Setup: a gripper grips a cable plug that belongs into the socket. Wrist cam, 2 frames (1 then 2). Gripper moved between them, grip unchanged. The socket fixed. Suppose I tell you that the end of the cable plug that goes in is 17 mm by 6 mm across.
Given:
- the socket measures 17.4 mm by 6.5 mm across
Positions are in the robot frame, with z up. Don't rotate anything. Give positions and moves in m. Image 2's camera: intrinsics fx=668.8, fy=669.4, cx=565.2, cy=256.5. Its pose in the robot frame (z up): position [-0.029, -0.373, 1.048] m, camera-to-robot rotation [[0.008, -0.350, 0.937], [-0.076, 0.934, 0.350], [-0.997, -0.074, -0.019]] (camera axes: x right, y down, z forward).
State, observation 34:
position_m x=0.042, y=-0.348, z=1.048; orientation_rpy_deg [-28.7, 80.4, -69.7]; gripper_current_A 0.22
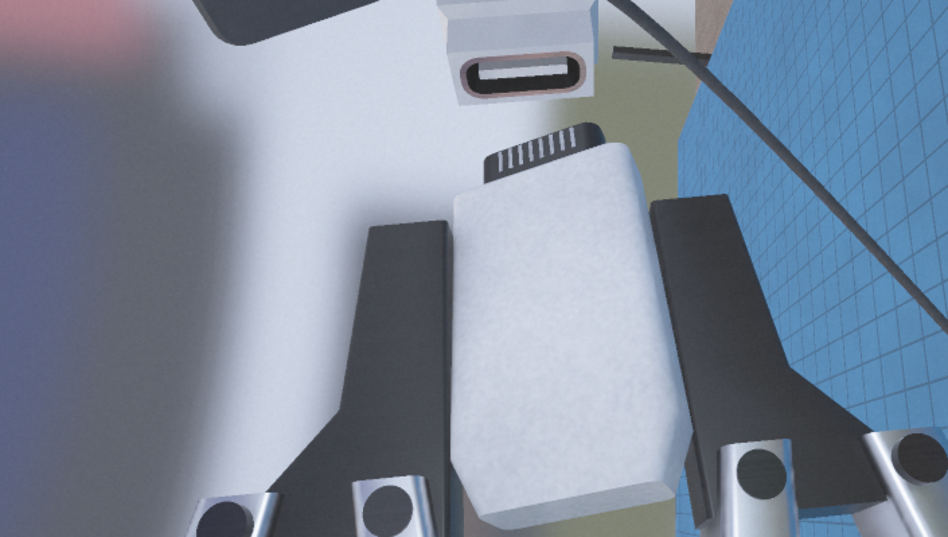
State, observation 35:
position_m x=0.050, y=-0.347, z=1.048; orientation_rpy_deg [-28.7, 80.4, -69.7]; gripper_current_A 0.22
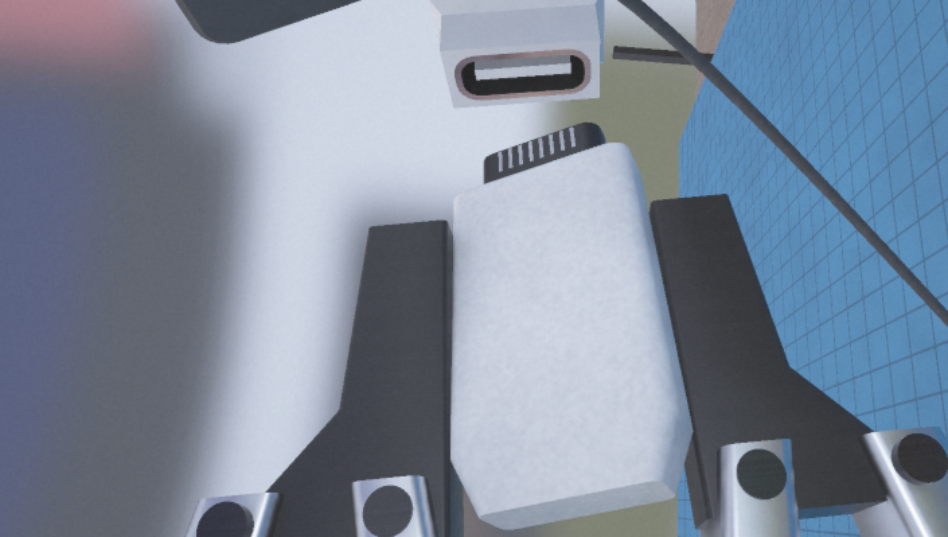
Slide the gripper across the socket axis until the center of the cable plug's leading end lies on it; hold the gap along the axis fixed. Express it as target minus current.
x=-0.002, y=-0.002, z=0.002
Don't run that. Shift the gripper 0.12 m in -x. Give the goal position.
x=-0.070, y=-0.347, z=1.048
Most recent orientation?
[-28.7, 80.4, -69.7]
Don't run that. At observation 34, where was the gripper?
x=0.042, y=-0.348, z=1.048
